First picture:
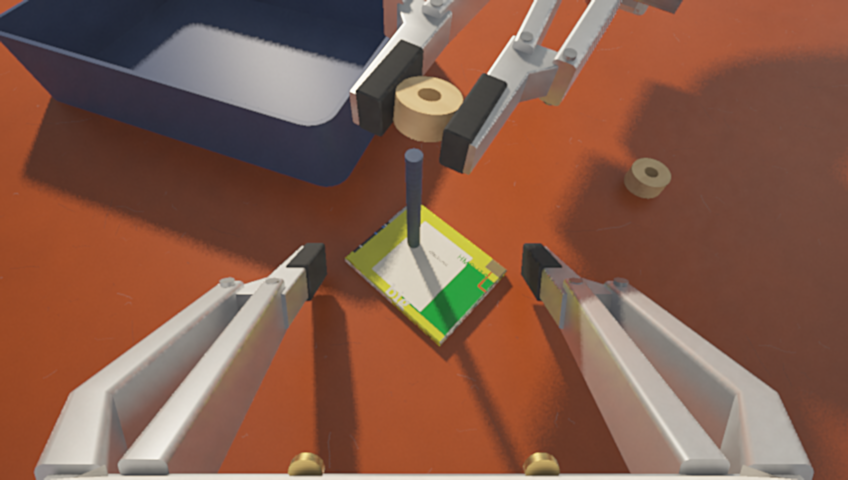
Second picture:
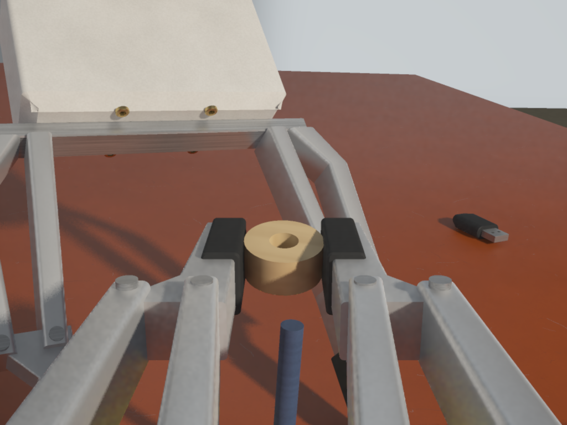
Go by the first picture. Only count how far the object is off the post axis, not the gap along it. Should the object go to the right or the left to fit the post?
It should go to the left.
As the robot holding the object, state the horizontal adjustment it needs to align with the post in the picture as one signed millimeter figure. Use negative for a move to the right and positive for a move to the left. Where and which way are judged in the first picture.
+3.6 mm
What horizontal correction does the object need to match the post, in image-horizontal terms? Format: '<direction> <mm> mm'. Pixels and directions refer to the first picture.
left 3.6 mm
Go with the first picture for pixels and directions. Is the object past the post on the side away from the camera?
No
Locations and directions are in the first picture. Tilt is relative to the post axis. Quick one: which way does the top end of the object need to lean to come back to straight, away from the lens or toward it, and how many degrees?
Toward the lens, 8°
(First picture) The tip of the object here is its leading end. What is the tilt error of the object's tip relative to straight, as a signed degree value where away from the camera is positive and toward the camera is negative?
-8°
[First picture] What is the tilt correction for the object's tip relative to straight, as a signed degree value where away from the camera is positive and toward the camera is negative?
+8°
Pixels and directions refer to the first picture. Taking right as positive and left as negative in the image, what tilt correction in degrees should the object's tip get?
6°
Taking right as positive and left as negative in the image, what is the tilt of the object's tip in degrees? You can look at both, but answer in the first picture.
-6°
